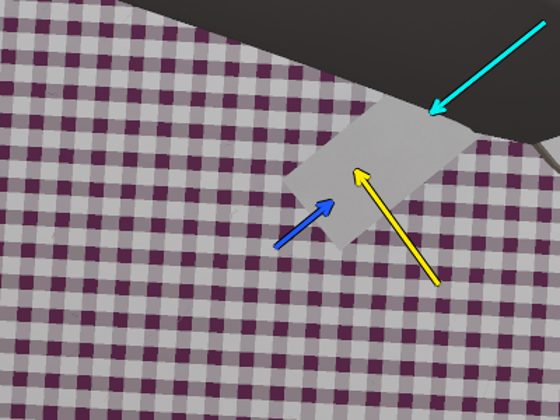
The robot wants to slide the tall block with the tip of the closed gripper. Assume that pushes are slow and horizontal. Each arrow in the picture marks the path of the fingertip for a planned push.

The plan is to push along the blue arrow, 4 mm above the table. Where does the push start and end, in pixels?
From [276, 246] to [330, 202]

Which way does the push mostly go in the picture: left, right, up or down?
right

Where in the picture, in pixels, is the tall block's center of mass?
[385, 156]

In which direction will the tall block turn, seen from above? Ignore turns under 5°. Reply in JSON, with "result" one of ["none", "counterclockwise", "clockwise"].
{"result": "none"}
